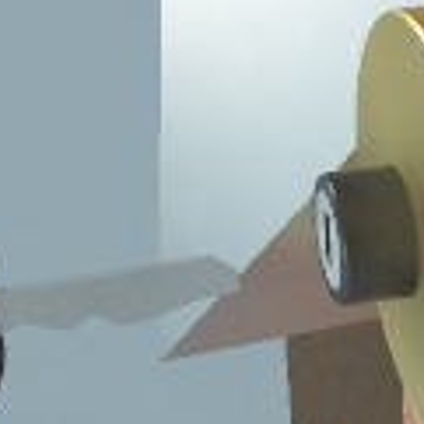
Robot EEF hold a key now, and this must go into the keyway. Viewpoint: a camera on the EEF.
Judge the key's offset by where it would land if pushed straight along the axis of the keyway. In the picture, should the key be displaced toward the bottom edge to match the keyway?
No
